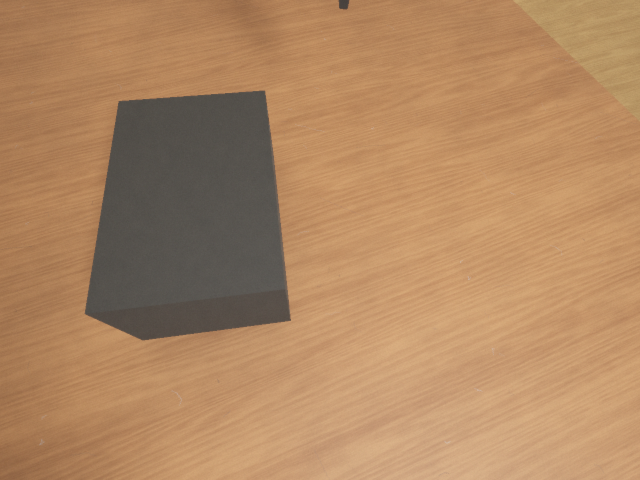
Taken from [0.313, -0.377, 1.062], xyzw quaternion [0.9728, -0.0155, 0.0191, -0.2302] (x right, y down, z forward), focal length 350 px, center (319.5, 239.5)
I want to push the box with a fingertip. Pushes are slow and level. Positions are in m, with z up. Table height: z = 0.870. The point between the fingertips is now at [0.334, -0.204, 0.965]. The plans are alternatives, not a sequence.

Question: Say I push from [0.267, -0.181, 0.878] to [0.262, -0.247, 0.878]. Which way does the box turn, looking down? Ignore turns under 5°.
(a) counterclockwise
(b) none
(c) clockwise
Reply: b

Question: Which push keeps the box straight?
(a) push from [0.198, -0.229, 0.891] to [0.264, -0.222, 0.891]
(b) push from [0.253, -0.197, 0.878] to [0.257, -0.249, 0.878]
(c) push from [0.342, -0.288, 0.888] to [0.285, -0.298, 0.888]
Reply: (b)

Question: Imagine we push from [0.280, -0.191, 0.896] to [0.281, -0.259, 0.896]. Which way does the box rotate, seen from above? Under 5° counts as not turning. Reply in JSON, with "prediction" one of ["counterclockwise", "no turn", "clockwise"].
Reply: {"prediction": "clockwise"}

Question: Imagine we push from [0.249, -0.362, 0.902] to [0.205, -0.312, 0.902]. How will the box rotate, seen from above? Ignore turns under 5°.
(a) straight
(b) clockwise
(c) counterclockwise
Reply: b

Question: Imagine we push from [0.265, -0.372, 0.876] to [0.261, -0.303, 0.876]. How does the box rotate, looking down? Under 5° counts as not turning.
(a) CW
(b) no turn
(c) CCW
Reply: b

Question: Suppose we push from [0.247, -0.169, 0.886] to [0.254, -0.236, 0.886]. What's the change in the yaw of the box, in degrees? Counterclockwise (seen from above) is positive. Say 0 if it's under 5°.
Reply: 0
